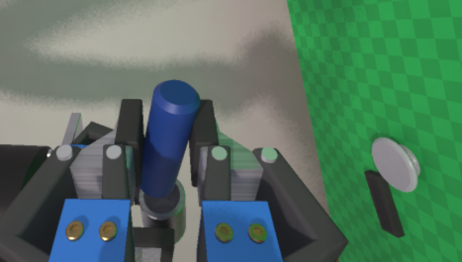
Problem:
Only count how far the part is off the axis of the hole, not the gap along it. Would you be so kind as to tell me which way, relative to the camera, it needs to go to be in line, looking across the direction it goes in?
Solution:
Away from the camera
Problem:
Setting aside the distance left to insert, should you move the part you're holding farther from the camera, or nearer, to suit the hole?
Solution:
Farther
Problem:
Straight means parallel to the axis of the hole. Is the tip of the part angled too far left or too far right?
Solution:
Too far left
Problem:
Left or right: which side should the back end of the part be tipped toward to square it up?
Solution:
Left
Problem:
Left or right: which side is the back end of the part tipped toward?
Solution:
Right
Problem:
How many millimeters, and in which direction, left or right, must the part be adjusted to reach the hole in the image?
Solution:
2.0 mm, right
